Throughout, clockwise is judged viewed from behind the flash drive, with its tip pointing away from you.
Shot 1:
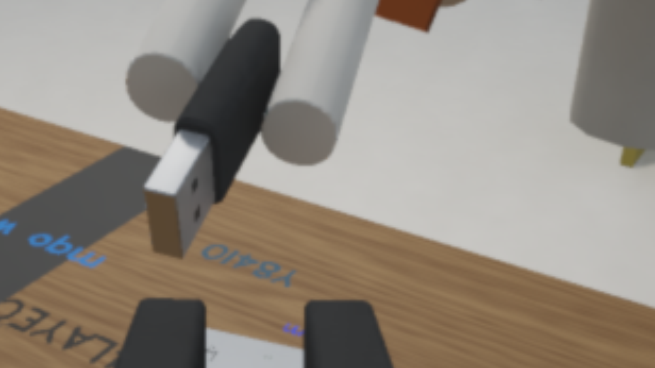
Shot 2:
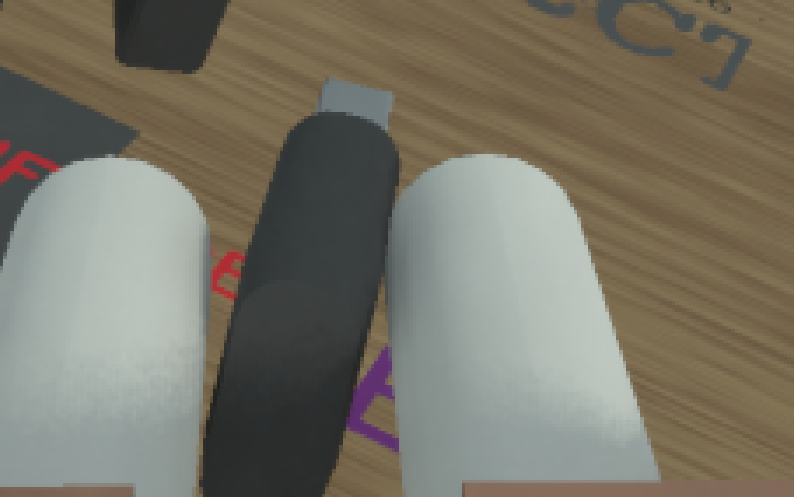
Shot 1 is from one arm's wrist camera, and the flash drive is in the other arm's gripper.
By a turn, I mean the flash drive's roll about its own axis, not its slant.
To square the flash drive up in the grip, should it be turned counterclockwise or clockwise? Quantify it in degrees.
13.0° counterclockwise
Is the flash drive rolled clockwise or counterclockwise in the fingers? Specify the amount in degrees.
13.0° clockwise
